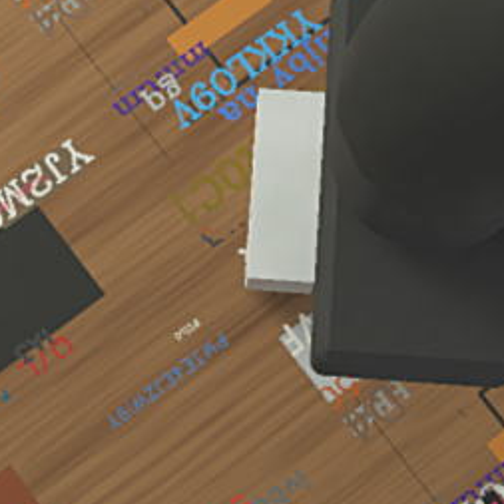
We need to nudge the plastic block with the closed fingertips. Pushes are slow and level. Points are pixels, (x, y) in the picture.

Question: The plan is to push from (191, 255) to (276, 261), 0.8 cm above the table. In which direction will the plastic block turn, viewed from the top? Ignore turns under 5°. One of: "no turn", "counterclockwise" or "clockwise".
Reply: counterclockwise
